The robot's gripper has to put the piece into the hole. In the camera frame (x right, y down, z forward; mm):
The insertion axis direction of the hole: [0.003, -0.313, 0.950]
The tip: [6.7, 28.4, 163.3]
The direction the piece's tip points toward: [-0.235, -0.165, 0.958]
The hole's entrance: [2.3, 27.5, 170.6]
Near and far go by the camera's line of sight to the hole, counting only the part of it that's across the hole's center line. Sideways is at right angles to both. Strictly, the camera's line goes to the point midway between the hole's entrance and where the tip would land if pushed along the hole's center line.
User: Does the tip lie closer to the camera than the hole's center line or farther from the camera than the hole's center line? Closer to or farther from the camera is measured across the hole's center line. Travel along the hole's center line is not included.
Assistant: closer
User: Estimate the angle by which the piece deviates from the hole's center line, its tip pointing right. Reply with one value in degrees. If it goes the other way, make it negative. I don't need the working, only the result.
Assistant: -14
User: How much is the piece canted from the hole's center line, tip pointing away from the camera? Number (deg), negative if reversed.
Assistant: +8
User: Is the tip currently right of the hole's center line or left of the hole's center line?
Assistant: right
